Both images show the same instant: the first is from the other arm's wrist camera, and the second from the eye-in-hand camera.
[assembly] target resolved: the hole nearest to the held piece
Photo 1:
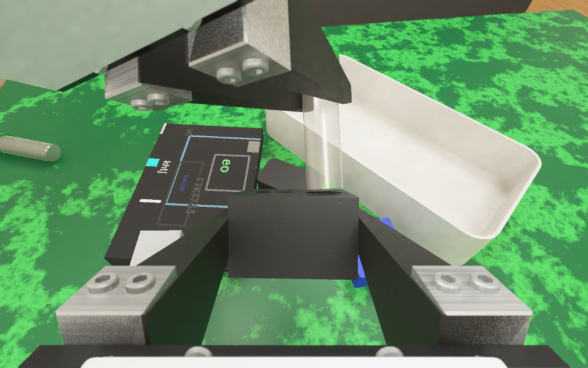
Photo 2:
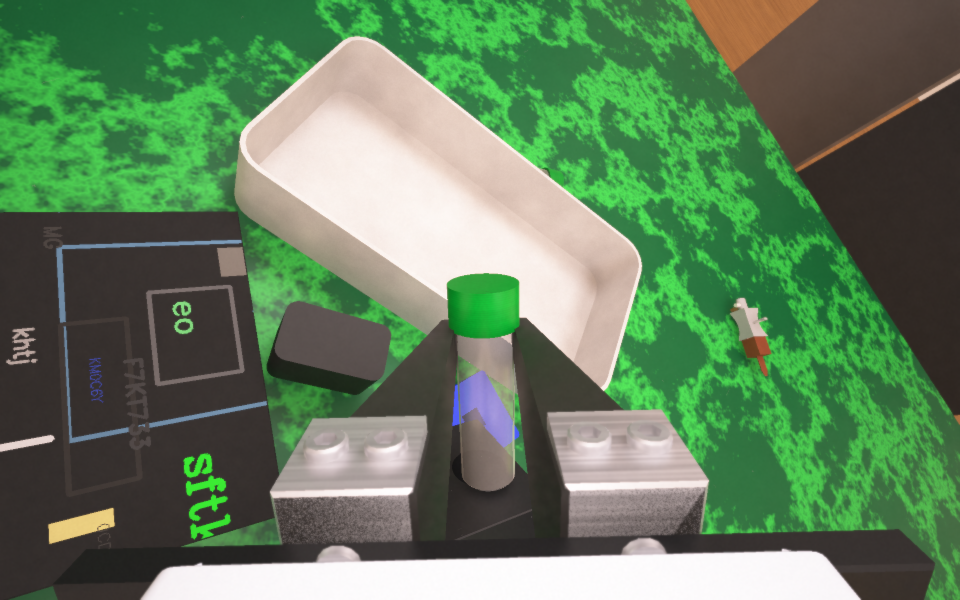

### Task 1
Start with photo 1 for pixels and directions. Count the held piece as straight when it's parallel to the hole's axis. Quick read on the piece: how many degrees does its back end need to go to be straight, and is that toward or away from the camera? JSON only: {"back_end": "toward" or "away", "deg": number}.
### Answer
{"back_end": "toward", "deg": 5}

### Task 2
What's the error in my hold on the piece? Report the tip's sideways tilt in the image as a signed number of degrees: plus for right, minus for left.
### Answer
4°

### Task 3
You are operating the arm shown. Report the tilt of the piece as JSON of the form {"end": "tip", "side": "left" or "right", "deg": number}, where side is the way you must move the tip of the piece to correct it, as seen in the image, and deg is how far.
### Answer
{"end": "tip", "side": "left", "deg": 4}

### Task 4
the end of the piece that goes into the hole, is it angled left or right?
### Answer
right

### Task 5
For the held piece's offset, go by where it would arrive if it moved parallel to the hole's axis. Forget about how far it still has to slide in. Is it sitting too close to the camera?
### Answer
Yes

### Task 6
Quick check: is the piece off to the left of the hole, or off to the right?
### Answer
It's off to the right.

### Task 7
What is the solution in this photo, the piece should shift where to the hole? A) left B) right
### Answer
A

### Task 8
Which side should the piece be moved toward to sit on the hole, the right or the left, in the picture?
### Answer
left
